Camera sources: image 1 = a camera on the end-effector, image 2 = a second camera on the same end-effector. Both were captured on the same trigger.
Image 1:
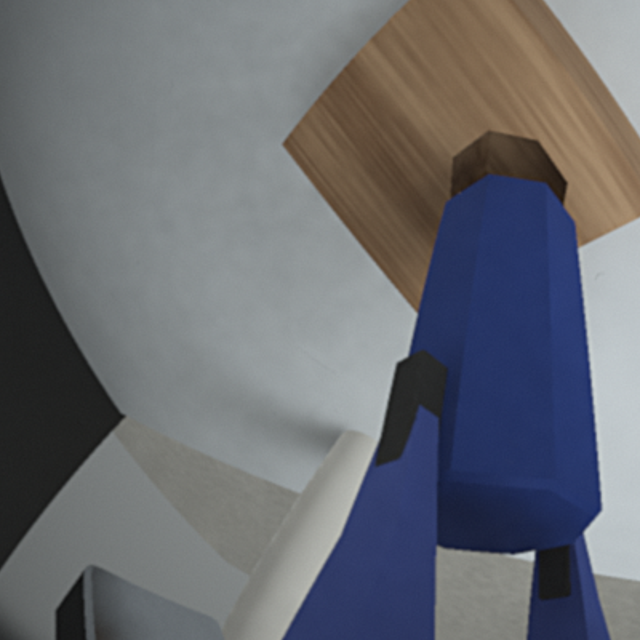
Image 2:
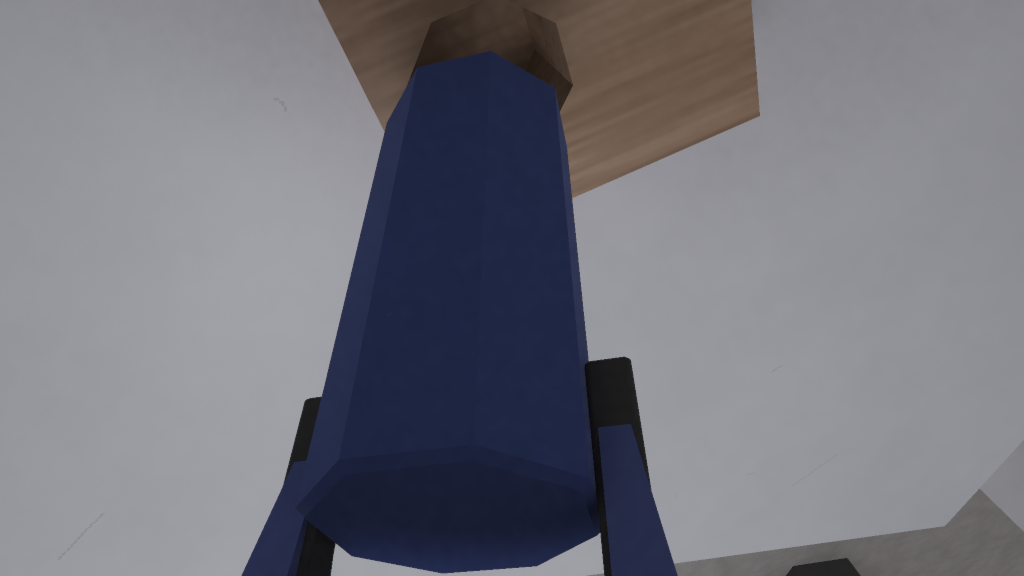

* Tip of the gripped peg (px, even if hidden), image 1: (506,230)
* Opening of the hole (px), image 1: (505,191)
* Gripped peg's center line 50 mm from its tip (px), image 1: (497,363)
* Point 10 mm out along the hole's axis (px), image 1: (494,202)
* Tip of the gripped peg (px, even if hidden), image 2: (478,132)
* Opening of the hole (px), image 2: (492,86)
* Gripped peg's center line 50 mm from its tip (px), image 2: (468,304)
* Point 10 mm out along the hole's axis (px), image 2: (502,100)
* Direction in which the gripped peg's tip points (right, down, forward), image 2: [0.00, -0.74, 0.68]
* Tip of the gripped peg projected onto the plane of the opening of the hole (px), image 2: (463,106)
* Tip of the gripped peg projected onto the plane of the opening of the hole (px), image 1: (524,209)
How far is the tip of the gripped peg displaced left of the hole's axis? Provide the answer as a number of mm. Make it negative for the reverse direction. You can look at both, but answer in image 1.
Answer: -6.1
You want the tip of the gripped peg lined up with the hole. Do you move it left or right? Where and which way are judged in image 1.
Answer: Left
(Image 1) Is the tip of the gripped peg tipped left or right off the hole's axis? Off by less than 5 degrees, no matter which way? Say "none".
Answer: Left
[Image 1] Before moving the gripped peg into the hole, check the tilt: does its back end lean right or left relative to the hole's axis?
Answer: Right
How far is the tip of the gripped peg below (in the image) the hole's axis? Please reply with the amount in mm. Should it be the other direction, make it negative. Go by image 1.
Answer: 5.6
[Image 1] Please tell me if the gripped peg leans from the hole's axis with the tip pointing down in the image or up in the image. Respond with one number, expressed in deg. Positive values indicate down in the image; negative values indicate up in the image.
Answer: -10
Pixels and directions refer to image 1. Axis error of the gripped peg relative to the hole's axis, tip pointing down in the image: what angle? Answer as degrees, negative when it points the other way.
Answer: -10
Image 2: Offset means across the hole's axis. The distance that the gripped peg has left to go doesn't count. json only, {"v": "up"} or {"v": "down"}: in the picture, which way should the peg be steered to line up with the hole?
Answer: {"v": "up"}
